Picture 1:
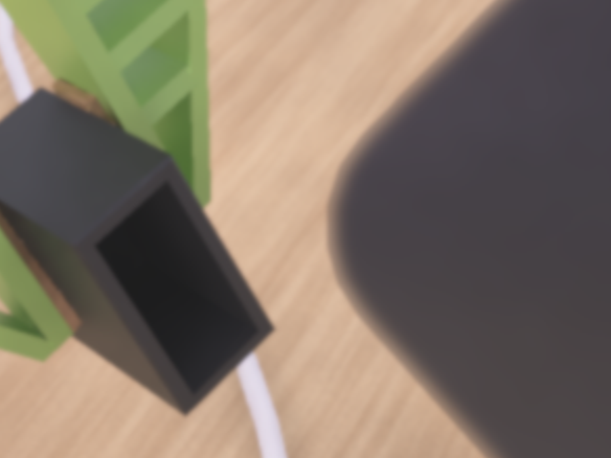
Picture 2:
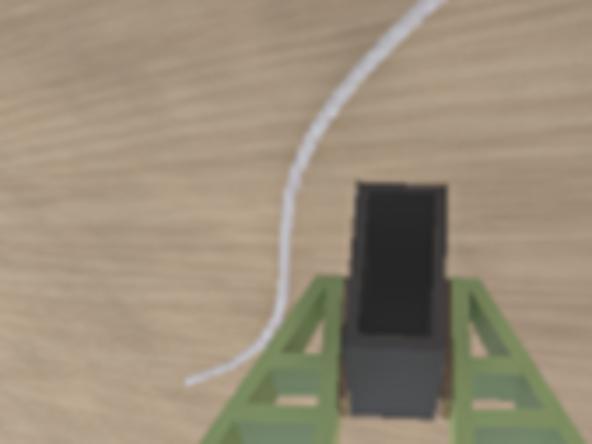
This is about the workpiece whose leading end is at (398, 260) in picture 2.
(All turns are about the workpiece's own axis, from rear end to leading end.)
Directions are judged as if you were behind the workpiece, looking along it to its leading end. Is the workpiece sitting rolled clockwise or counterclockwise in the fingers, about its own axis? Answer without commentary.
Counterclockwise
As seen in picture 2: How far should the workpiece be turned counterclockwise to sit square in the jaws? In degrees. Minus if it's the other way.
2
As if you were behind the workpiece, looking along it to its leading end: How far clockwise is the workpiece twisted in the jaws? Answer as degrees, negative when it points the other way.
-2
